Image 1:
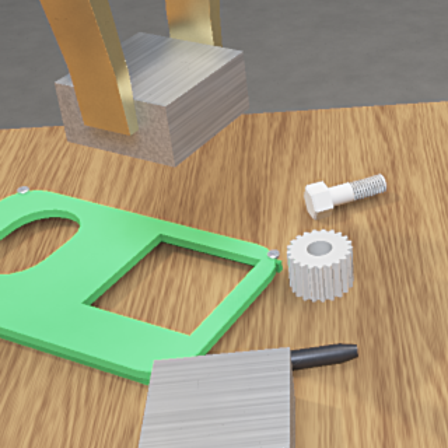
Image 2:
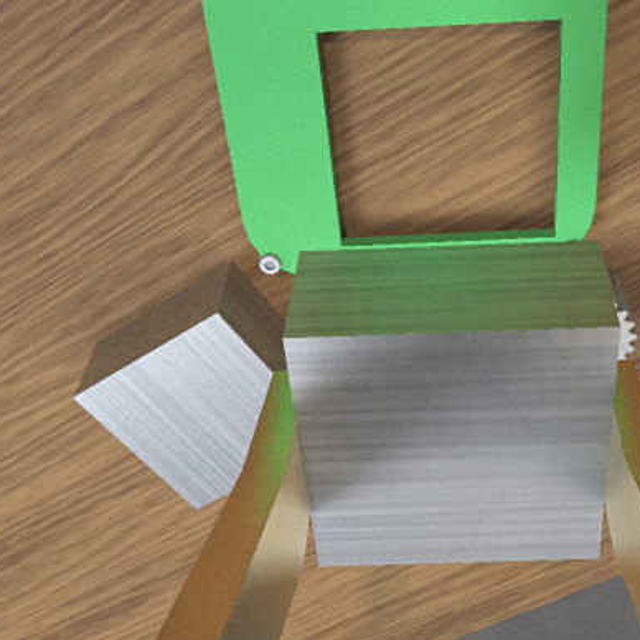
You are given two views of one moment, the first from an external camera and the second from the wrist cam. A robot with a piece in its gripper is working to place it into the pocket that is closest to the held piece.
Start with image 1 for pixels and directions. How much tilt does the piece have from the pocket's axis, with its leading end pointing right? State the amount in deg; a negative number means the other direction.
0
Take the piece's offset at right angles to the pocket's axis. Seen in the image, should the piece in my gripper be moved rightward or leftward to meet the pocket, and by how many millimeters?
Leftward, 6 mm
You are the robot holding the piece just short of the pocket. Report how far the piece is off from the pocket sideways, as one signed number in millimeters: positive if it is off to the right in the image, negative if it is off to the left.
+6 mm
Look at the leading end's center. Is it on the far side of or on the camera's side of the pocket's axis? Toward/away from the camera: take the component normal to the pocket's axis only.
Camera's side
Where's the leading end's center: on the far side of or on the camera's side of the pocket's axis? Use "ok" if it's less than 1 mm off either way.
Camera's side
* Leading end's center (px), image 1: (161, 124)
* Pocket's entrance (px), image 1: (173, 281)
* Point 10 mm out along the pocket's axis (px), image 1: (170, 262)
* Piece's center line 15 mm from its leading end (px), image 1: (155, 91)
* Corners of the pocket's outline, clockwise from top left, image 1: (80, 303), (159, 233), (261, 259), (189, 335)
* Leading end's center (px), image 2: (452, 365)
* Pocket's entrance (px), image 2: (443, 141)
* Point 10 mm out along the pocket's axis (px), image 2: (444, 159)
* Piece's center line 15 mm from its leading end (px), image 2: (453, 416)
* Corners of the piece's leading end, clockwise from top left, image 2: (299, 250), (598, 240), (582, 462), (329, 470)
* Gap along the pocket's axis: 82 mm
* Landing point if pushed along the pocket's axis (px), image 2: (445, 168)
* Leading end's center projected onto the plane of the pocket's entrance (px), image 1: (187, 284)
